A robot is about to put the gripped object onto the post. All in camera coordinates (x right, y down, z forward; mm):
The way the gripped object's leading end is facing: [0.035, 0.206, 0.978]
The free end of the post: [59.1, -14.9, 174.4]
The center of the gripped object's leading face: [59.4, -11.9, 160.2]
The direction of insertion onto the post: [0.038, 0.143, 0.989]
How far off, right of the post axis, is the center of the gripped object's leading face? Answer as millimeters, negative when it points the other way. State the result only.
0.8

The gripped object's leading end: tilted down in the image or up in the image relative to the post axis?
down

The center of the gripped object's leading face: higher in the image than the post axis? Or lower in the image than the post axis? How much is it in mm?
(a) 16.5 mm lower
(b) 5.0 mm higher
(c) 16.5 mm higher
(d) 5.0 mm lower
d
